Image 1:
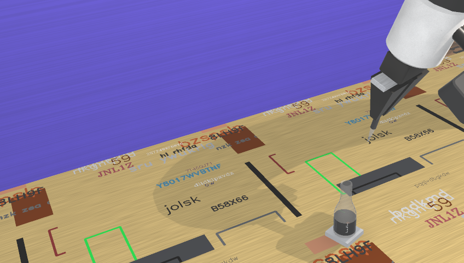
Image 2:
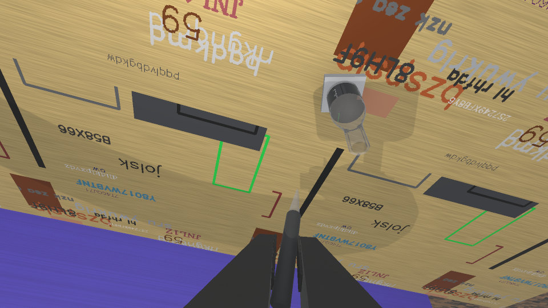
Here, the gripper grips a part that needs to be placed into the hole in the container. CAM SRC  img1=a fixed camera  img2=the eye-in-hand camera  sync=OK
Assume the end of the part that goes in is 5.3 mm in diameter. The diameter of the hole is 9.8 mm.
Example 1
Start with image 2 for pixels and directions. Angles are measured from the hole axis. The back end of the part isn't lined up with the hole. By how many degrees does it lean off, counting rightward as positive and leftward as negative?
-3°

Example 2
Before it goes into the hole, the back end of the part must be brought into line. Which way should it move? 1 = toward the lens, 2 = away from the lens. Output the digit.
2

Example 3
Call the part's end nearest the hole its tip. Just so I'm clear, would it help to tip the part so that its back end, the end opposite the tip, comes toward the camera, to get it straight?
No

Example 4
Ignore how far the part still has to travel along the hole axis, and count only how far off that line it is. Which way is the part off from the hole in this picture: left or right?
left

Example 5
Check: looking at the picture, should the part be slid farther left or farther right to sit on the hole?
Farther right
